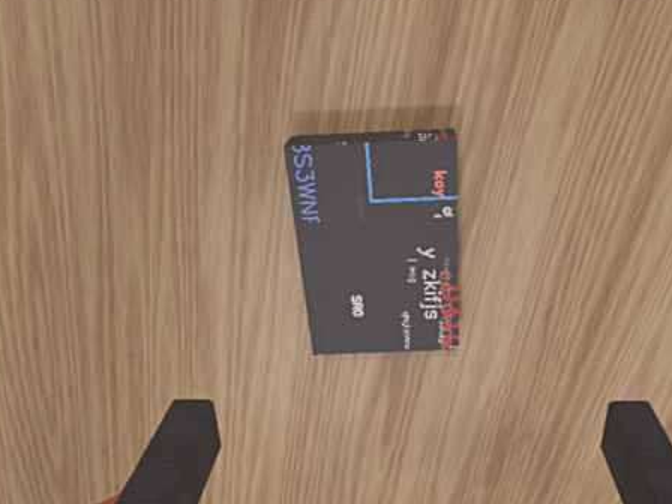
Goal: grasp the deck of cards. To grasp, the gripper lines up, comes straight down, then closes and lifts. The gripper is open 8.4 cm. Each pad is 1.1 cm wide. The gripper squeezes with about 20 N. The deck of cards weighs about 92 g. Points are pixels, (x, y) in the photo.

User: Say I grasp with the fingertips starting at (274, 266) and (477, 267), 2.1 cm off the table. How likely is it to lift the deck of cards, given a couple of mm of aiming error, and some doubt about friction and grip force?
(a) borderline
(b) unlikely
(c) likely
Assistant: b
